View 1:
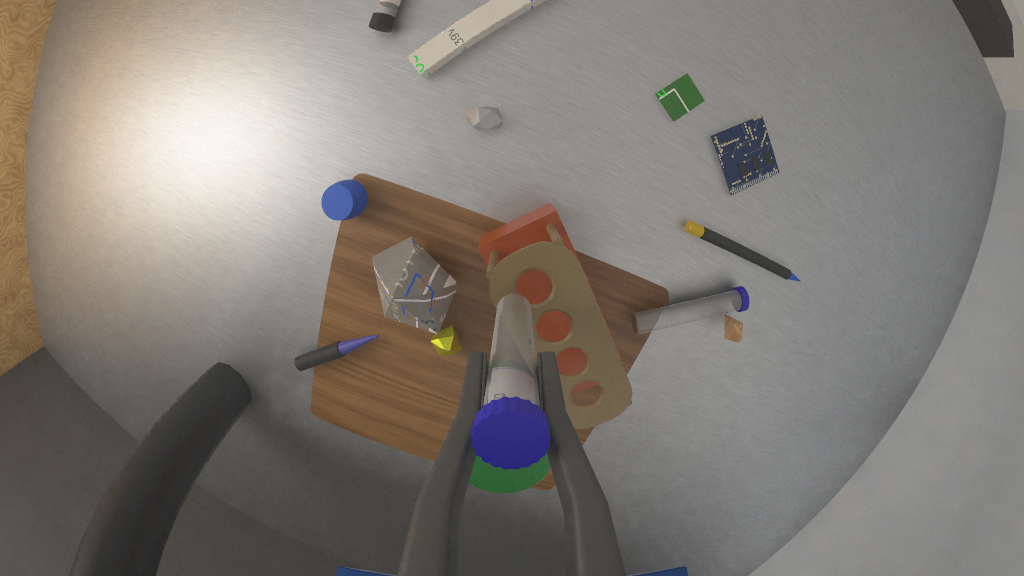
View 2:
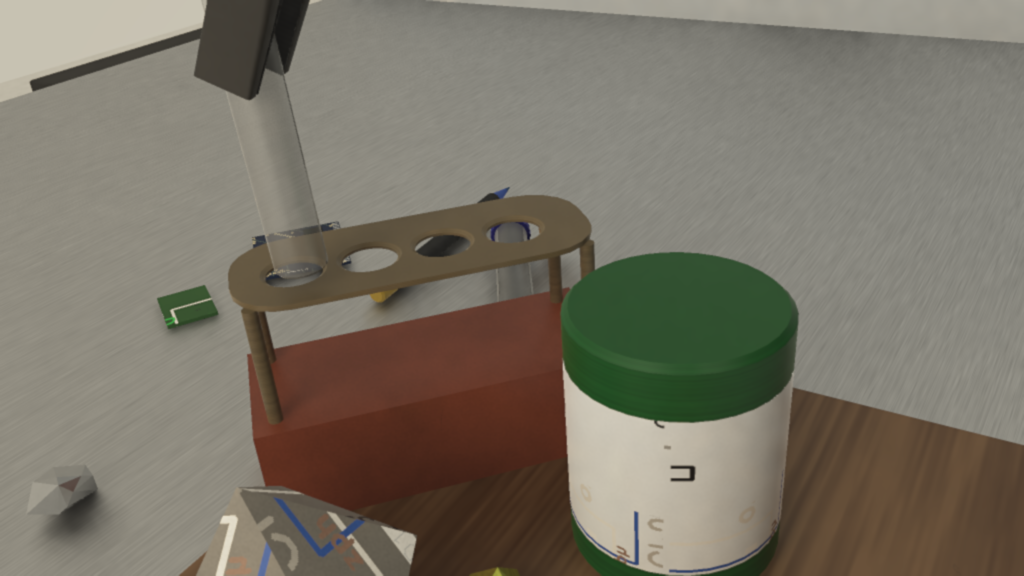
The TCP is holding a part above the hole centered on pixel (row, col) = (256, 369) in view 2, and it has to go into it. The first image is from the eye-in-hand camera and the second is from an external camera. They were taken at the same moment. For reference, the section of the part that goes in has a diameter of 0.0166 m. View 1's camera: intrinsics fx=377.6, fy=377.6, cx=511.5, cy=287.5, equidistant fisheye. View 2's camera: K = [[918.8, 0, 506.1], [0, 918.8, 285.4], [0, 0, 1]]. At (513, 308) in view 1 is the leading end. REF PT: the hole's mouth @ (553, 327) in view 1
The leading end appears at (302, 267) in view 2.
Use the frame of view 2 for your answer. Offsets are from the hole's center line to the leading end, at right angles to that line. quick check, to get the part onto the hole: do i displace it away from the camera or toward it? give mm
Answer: away from the camera, 13.6 mm
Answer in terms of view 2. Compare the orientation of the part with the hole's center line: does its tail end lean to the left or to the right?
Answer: Left
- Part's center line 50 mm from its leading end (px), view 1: (512, 356)
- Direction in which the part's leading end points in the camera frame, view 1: [0.01, -0.30, 0.95]
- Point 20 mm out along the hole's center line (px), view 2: (359, 200)
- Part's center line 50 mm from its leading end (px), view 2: (262, 112)
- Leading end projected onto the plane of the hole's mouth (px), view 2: (306, 286)
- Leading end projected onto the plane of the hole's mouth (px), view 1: (513, 303)
